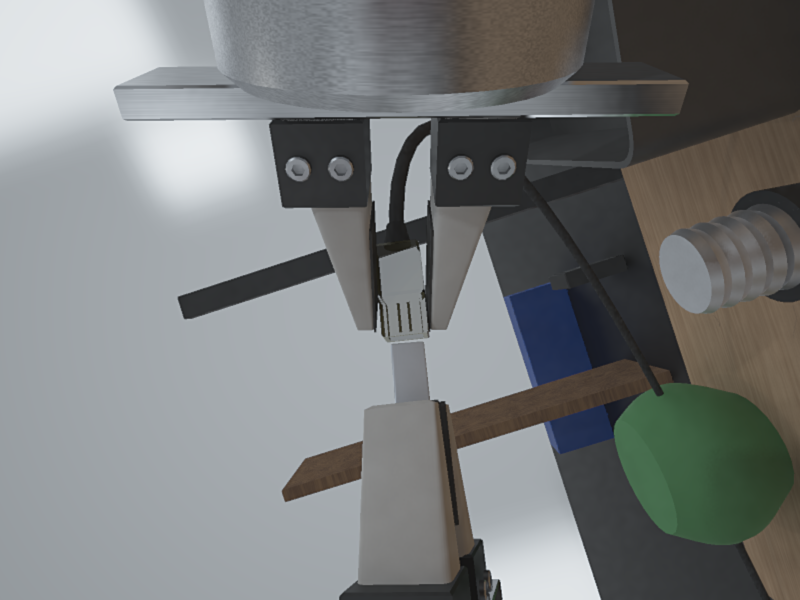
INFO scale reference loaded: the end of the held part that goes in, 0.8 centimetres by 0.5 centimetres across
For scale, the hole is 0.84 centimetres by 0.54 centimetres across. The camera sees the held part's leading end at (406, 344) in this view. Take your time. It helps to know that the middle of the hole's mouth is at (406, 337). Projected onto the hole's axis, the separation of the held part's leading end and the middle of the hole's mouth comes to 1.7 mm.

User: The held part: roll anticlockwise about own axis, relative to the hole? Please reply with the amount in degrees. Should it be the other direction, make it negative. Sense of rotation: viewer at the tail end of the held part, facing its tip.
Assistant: -9
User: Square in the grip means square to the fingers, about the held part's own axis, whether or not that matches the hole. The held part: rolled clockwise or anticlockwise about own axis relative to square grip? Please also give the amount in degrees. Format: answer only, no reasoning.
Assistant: 19 degrees clockwise
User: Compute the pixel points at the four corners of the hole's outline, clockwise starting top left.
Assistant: (388, 337), (422, 333), (424, 337), (390, 341)
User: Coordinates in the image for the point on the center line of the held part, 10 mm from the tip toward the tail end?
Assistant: (410, 385)
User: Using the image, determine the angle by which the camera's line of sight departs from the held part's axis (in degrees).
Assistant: 80
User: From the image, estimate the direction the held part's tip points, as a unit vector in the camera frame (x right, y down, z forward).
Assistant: [-0.09, -0.96, 0.27]
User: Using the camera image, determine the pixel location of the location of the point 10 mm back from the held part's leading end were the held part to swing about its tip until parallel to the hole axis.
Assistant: (410, 385)
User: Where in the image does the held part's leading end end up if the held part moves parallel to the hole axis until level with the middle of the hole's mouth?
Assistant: (406, 337)
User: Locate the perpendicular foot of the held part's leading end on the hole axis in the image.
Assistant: (407, 344)
